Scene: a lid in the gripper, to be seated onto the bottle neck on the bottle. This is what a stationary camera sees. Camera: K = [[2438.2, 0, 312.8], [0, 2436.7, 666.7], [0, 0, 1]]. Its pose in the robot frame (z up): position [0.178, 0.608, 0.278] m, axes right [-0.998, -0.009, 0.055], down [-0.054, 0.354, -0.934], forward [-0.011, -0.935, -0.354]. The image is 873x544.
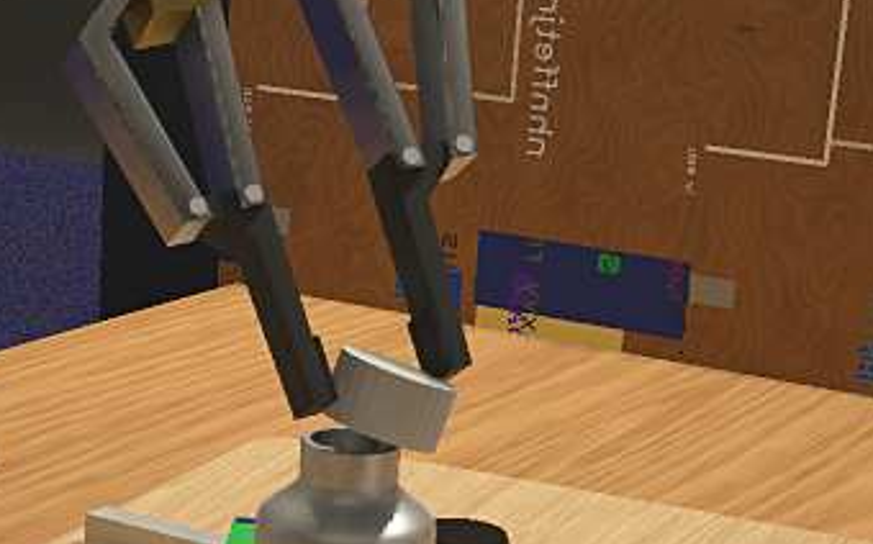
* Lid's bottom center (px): (376,430)
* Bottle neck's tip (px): (351,439)
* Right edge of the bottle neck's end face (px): (398,442)
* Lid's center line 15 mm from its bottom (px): (397,376)
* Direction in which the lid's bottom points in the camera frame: [-0.35, 0.91, 0.23]
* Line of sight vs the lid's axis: 82°
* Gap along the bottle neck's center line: 5 mm
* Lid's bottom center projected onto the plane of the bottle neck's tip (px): (375,449)
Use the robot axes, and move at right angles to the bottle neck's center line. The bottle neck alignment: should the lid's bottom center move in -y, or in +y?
-y
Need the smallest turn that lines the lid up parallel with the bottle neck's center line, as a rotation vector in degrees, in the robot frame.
[-6, 17, 0]
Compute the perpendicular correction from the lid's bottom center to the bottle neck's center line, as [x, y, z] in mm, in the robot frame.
[6.3, -8.7, 0.0]
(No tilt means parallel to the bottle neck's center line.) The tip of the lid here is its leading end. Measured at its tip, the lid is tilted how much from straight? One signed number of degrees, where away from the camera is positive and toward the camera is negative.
-7°
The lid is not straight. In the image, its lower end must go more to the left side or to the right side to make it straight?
right
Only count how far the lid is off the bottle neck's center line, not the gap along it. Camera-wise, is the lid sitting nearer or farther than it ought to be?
nearer
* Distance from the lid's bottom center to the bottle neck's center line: 11 mm
